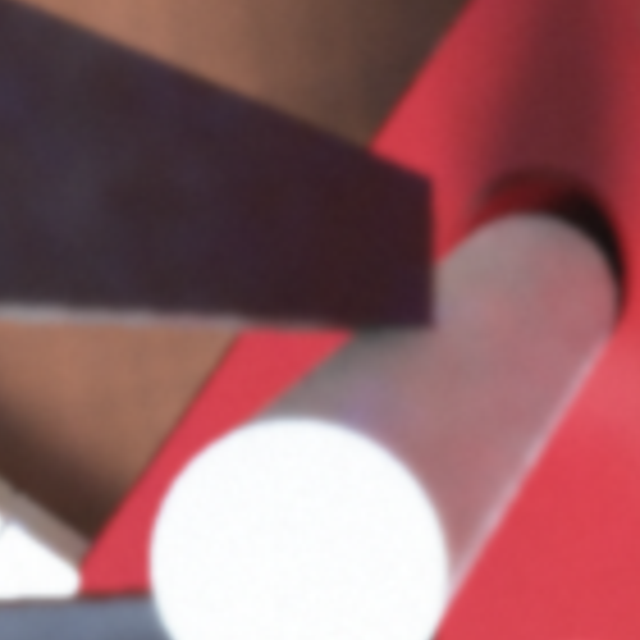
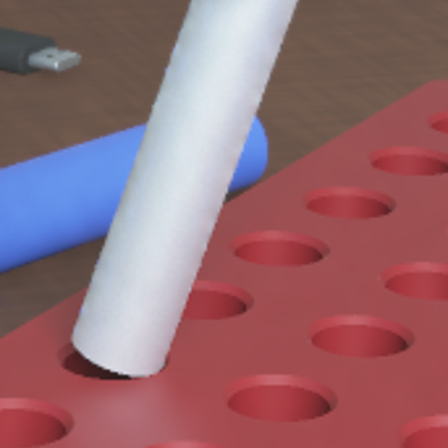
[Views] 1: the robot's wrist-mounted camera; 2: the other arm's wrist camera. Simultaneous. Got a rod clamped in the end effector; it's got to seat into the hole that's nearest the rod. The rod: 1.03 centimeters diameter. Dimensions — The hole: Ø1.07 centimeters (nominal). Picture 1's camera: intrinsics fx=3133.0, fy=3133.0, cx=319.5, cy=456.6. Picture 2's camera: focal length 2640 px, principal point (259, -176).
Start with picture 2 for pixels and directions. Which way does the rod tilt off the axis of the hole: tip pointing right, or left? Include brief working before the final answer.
Tip at (117, 349)
30 mm back along its center line: (207, 102)
If it were straight, that would be at (125, 80)
The difference has a component of 81.7 px right
At about 9.55 px/mm, that's 81.7 / 9.55 = 8.6 mm
Its rear end leans asin(8.6 / 30) = 17° that way, so its tip points left
So: Left
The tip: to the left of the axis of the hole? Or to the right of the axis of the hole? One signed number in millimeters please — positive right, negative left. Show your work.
Tip at (117, 349), hole at (112, 357)
Gap along the axis ≈ 1.7 mm
Pushed straight in, it lands at (117, 364)
Its miss has a component of 4.4 px right
Scale that way ≈ 9.3 px/mm
Offset = 4.4 / 9.3 = 0.5 mm
So: +0.5
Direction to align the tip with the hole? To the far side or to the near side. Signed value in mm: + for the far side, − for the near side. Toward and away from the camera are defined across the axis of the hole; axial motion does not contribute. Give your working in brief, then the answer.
Picture 2: tip at (117, 349), hole at (112, 357)
Picture 1: tip at (527, 303), hole at (535, 271)
Let g be the gap along the axis, d the offset away from picture 2's camera, and s the offset to the right in picture 2
s ≈ 0.5 mm
In picture 2 it looks 0.8 mm out along the axis: 0.92 g + 0.38 d = 0.8
In picture 1 it looks 1.9 mm across the axis (down is positive): -0.99 d + 0.11 s = 1.9
Solving: g = 1.6 mm, d = -1.9 mm
So: +1.9
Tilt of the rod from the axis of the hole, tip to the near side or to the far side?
Far side
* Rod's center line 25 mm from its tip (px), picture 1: (474, 364)
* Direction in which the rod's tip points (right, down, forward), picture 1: [0.17, -0.17, 0.97]
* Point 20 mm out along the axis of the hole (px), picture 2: (118, 180)
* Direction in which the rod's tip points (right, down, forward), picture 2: [-0.33, 0.91, 0.25]
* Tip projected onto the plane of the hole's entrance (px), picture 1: (538, 303)
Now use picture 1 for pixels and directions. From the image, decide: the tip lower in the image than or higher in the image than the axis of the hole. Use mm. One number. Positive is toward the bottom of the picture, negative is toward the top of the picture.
+1.9
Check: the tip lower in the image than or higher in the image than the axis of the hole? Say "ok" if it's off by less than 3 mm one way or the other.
ok
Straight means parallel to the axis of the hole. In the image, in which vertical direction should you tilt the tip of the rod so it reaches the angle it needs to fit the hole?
Down
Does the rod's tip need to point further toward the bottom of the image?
Yes
